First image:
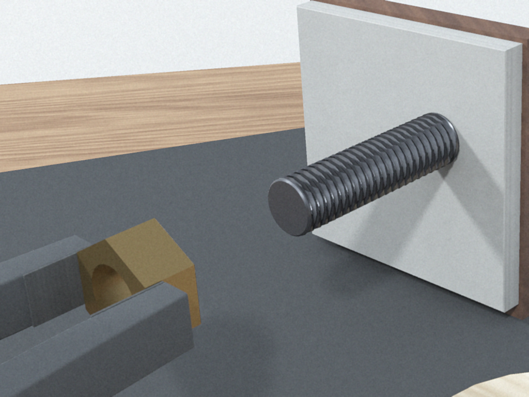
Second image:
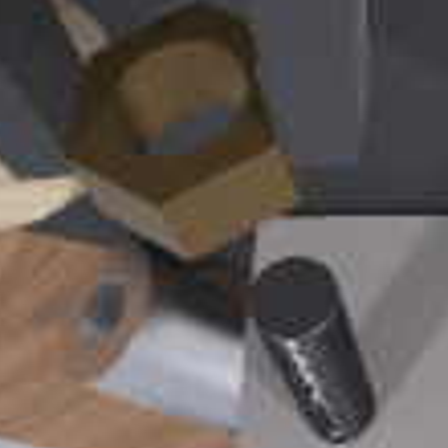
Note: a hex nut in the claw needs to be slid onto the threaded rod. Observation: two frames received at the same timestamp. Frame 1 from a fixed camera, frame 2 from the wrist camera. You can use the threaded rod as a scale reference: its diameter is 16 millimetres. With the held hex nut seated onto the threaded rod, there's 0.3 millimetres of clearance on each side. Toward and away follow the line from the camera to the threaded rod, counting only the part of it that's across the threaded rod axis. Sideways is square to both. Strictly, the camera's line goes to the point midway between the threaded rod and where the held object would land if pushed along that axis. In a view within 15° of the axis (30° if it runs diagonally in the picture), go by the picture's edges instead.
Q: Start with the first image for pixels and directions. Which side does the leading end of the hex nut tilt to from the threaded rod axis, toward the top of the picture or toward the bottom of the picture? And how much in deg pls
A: 0°
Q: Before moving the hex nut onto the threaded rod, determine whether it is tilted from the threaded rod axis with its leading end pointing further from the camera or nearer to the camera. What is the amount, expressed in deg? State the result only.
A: 1° further
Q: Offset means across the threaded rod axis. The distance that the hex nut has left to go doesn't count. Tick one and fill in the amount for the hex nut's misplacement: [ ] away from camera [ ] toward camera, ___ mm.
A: Toward camera, 2.9 mm
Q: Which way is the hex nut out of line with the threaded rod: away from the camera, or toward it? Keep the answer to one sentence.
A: It is out of line toward the camera.
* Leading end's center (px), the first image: (162,276)
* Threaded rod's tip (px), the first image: (287,208)
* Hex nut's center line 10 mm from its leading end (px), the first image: (127,293)
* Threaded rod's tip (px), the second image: (291,297)
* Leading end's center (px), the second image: (206,157)
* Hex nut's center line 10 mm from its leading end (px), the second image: (185,113)
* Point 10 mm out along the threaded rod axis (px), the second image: (280,270)
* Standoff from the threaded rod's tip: 42.0 mm
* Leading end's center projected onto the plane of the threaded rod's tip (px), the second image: (270,296)
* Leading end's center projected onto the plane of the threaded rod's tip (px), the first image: (297,213)
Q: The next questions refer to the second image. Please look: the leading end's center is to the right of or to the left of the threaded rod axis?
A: Left
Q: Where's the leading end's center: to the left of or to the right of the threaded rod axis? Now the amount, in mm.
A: 3.1 mm left
